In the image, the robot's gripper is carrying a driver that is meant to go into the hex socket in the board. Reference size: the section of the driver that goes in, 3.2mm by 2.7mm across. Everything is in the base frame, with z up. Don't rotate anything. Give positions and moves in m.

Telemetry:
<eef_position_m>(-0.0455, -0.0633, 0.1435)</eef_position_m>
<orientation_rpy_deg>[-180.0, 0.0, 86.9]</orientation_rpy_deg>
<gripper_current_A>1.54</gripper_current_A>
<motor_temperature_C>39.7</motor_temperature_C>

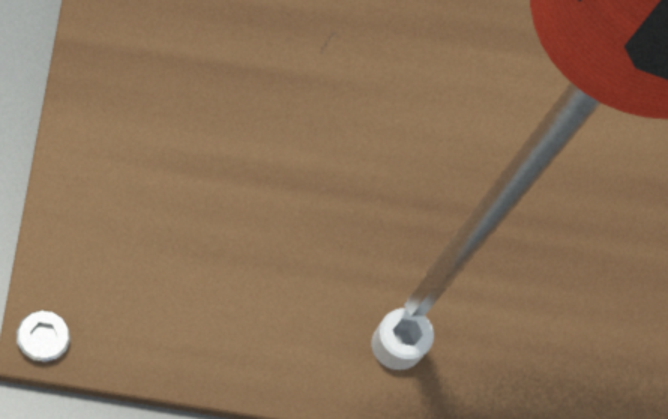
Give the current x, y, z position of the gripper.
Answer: (-0.0455, -0.0633, 0.1435)

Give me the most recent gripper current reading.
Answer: 1.54 A
